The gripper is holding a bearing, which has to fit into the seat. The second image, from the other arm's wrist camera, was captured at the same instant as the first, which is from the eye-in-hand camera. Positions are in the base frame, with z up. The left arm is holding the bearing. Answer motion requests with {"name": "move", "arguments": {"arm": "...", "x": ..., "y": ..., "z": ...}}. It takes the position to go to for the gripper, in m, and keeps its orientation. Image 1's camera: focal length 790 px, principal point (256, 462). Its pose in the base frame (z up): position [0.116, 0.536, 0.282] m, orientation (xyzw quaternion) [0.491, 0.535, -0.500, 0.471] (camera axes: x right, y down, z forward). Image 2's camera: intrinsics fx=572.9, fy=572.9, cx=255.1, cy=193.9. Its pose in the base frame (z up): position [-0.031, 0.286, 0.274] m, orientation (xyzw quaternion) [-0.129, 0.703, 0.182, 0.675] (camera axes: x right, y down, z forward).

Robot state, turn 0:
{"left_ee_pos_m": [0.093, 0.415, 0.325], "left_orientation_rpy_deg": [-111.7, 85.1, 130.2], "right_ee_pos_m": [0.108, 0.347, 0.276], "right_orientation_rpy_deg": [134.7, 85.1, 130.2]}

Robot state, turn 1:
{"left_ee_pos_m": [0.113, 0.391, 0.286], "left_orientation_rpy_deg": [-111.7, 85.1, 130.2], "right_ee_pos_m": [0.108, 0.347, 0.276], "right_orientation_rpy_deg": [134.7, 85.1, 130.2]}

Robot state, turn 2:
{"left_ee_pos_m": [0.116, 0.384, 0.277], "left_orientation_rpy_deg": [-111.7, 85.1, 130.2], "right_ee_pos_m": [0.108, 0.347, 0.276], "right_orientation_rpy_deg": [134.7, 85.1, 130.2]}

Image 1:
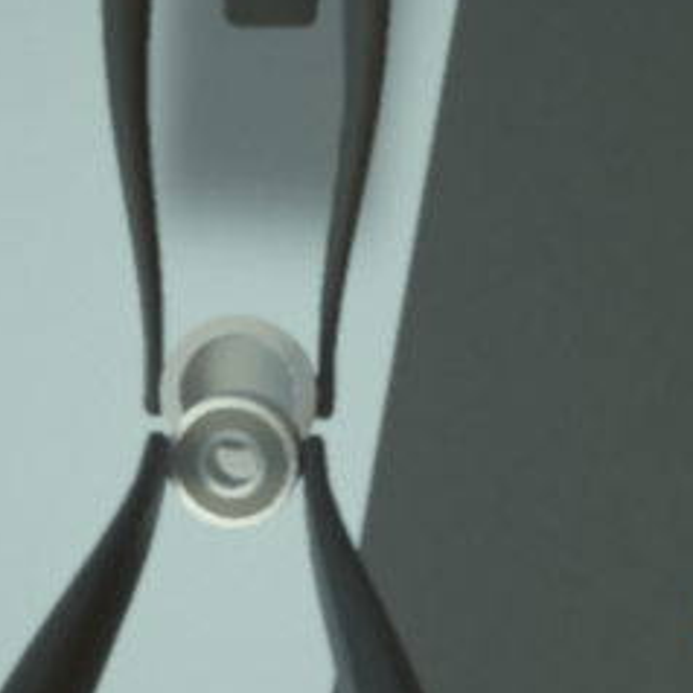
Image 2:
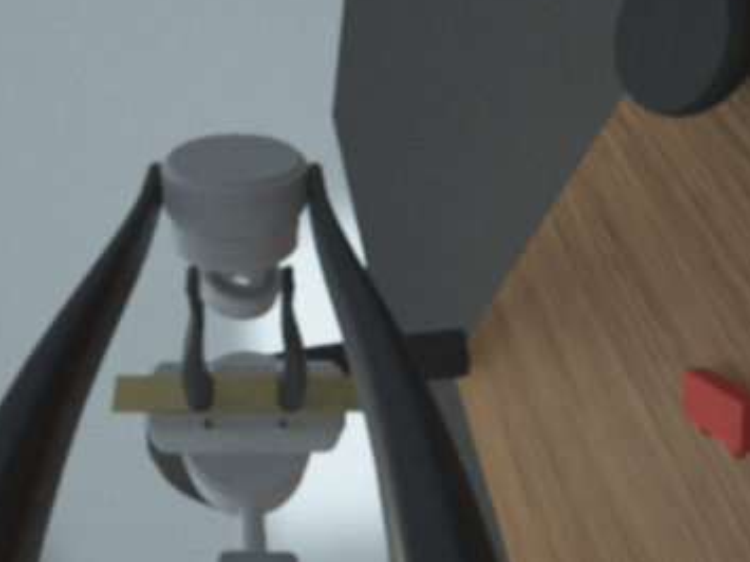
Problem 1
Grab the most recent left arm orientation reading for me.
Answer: [-111.7, 85.1, 130.2]
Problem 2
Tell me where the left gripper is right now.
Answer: [0.116, 0.384, 0.277]
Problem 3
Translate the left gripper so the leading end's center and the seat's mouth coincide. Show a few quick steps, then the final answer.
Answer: Now at [0.116, 0.384, 0.277]
Move by [-0.013, -0.019, 0.001]
x: 0.116 - 0.013 = 0.103
y: 0.384 - 0.019 = 0.365
z: 0.277 + 0.001 = 0.278
Answer: {"name": "move", "arguments": {"arm": "left", "x": 0.103, "y": 0.365, "z": 0.278}}
